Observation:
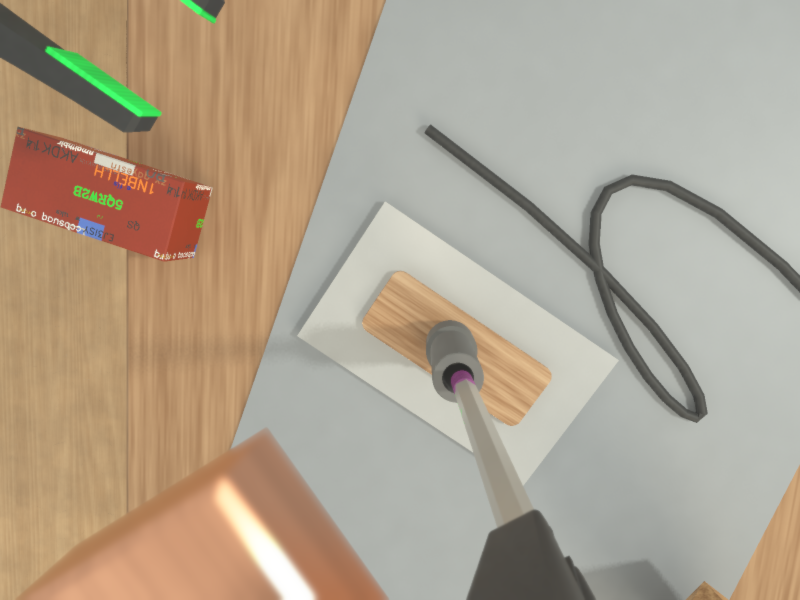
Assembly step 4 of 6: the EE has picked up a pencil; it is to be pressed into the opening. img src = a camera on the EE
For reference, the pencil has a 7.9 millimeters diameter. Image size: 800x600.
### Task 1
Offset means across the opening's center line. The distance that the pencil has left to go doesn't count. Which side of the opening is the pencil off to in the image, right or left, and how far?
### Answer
Right, 1 mm
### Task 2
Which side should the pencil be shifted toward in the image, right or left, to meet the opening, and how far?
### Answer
Left, 1 mm
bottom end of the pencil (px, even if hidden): x=461, y=380
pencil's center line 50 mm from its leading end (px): x=482, y=433
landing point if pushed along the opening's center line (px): x=461, y=380
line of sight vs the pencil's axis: 18°
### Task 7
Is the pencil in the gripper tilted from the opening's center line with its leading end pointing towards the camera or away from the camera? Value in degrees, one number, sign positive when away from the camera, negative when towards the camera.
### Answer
-1
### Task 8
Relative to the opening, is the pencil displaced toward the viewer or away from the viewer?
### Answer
Away from the viewer
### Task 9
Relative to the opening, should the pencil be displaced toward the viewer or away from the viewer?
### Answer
Toward the viewer
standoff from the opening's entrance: 0 mm
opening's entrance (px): x=458, y=378
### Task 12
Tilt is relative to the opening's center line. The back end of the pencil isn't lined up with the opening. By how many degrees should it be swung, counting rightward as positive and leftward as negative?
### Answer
-2°
